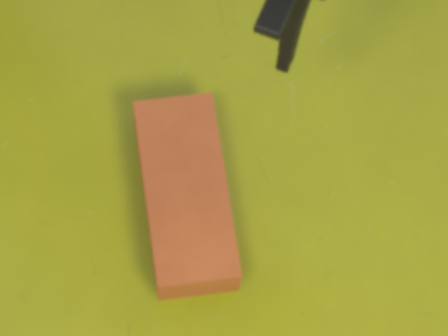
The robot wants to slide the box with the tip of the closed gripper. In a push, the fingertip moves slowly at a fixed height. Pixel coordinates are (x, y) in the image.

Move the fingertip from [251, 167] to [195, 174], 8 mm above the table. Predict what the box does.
It slides, and turns counterclockwise by about 15° (seen from above).
